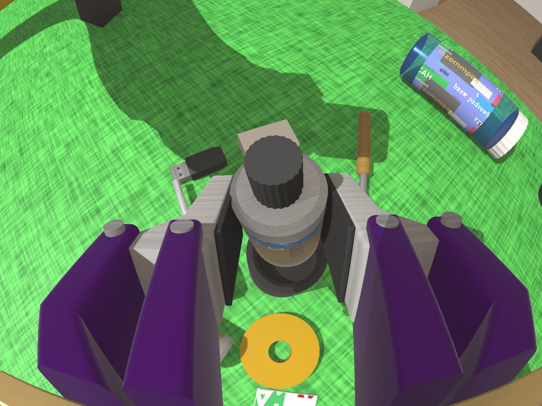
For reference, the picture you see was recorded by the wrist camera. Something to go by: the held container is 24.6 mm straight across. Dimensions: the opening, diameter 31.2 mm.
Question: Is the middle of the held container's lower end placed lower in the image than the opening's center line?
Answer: Yes
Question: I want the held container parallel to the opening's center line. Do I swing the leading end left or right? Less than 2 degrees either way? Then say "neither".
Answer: Left
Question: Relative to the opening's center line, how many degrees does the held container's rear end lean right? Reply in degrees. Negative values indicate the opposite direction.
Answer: -8
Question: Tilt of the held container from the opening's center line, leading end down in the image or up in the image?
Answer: Down
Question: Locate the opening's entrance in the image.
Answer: (287, 252)
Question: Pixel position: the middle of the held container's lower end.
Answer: (286, 235)
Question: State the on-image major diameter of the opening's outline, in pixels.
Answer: 62
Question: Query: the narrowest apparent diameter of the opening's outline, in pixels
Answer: 60
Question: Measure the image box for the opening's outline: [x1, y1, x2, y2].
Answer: [256, 222, 318, 283]
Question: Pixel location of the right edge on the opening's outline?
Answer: (318, 252)
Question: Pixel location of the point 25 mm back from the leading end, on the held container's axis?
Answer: (281, 210)
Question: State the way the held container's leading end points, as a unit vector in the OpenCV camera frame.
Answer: [0.10, 0.41, 0.91]
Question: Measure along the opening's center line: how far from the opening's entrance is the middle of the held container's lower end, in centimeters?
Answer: Hard to tell when looking along the axis: roughly 3.40 to 5.00 cm. A side view would help.
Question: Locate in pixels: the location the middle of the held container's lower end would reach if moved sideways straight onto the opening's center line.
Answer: (297, 231)
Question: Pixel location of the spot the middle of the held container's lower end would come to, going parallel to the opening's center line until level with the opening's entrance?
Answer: (279, 255)
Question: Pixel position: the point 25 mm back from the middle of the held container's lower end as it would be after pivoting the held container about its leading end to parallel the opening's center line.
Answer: (294, 213)
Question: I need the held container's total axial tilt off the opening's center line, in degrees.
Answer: 9
